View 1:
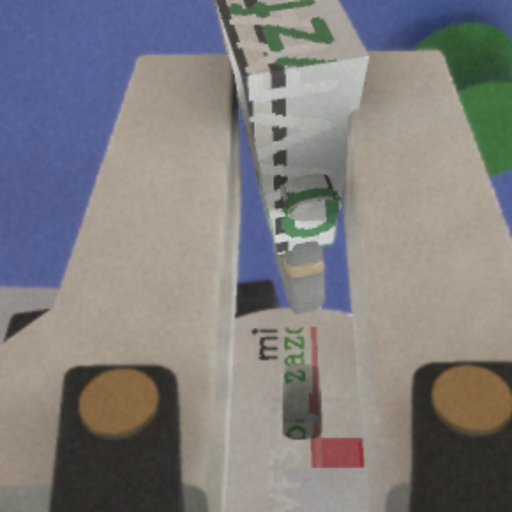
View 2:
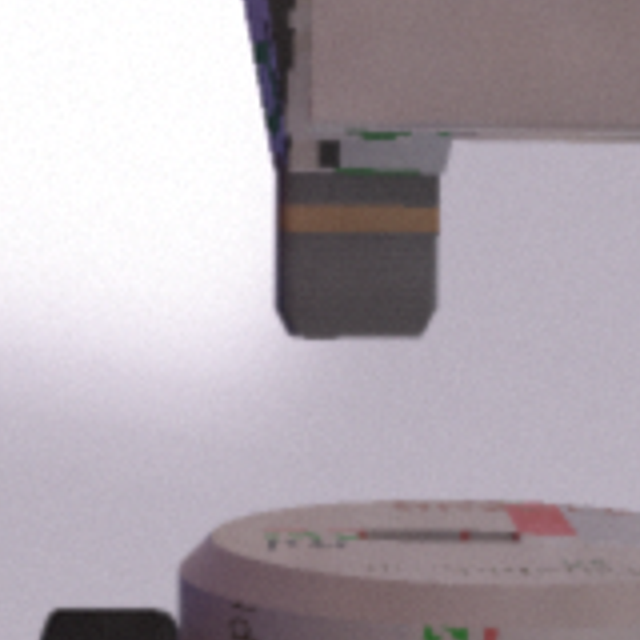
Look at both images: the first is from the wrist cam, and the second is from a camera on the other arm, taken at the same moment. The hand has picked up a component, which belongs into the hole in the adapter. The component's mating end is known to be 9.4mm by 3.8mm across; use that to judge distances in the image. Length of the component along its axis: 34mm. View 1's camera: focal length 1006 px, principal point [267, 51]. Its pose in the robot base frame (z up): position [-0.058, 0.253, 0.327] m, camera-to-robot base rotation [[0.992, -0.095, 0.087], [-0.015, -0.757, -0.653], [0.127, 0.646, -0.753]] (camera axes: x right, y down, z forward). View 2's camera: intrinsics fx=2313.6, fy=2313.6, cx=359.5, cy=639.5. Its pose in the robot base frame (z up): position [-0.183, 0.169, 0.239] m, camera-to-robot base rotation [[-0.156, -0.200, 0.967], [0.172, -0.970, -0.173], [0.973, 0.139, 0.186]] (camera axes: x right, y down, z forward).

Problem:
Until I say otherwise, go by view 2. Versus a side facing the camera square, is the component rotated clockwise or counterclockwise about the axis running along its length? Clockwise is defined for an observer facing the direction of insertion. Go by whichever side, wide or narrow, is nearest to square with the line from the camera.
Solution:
counterclockwise

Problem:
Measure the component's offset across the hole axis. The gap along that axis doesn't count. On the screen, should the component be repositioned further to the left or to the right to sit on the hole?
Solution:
It should be repositioned further to the right.

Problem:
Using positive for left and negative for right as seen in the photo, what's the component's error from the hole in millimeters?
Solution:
+5.4 mm

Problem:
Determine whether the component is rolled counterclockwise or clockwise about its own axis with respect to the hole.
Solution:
counterclockwise

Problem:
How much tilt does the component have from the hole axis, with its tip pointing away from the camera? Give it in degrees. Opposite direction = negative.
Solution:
1

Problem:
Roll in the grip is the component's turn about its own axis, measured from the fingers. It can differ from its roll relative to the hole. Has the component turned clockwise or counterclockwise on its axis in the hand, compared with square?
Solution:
counterclockwise

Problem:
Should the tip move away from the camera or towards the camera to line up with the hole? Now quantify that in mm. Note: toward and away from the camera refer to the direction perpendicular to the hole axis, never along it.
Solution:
0.1 mm away
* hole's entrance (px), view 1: [301, 400]
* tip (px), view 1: [299, 286]
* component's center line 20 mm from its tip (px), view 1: [290, 138]
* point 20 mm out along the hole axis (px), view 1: [298, 266]
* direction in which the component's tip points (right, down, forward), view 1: [0.06, 0.85, 0.53]
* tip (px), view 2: [354, 336]
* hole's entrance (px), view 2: [440, 535]
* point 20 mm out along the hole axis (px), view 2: [448, 196]
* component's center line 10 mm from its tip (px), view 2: [357, 163]
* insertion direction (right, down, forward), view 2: [-0.02, 0.98, 0.20]
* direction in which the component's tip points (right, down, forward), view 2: [-0.02, 0.97, 0.22]
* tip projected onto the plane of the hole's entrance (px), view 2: [351, 534]
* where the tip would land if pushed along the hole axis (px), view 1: [301, 361]
